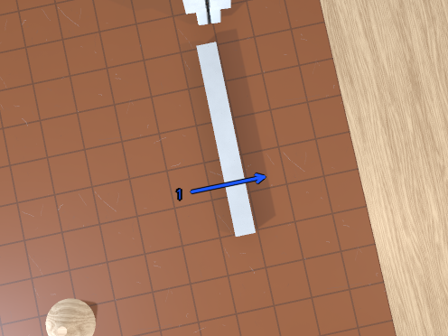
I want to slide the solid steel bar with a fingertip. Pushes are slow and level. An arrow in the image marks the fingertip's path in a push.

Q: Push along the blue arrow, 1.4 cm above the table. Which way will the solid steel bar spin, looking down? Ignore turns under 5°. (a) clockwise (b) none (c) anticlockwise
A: c
